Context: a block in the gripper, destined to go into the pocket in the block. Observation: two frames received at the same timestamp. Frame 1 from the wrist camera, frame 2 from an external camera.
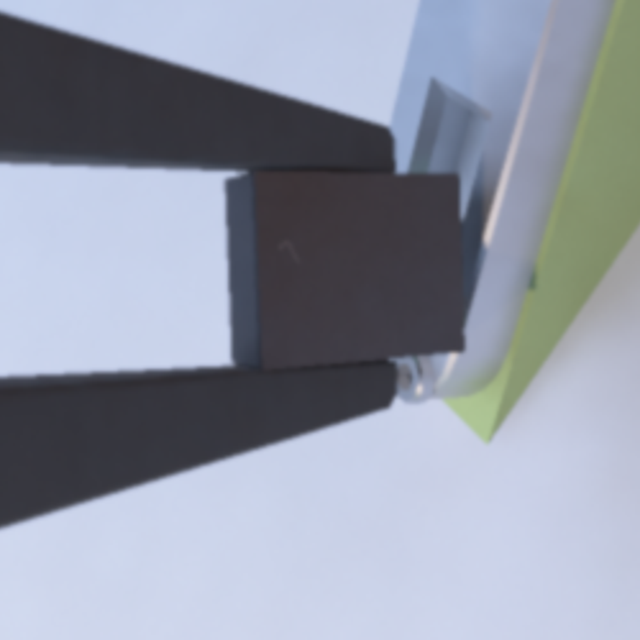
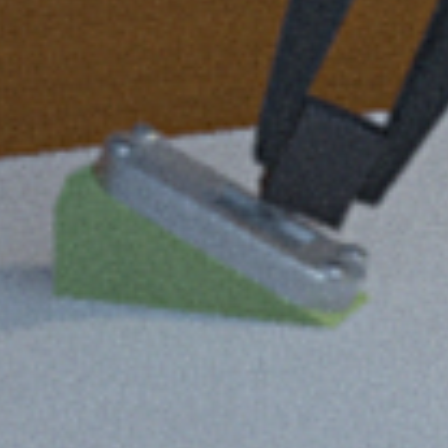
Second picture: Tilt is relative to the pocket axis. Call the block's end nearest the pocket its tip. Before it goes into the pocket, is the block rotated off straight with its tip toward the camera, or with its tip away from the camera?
It's rotated with its tip away from the camera.

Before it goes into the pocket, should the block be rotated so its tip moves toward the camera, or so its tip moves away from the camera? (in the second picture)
It should be rotated so its tip moves toward the camera.

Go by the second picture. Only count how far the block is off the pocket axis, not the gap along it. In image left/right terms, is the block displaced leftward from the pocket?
No

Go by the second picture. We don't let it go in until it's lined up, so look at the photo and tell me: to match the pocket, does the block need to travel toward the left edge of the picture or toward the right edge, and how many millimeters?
Toward the left edge, 7 mm

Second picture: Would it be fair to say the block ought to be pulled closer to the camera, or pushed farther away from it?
pulled

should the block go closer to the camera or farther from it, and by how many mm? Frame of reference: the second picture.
closer to the camera, 8 mm

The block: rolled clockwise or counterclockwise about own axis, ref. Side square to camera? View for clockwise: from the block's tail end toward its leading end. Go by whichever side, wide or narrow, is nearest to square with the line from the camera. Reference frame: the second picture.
Counterclockwise

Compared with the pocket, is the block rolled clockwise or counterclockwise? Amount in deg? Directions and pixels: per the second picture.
Counterclockwise, 26°

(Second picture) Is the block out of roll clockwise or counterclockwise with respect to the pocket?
Counterclockwise

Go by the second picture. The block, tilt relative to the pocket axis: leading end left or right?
Left

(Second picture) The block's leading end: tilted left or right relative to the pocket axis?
Left
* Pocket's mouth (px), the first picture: [434, 193]
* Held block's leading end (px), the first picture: [444, 262]
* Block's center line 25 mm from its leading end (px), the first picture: [242, 271]
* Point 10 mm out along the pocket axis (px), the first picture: [364, 190]
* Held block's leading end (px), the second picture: [297, 207]
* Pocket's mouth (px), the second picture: [259, 216]
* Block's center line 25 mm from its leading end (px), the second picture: [345, 116]
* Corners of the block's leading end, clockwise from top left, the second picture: [256, 182], [335, 215], [338, 233], [257, 200]
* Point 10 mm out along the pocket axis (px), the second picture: [277, 177]
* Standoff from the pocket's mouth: 3 mm
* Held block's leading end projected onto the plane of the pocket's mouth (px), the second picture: [292, 218]
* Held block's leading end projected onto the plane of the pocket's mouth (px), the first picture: [464, 262]
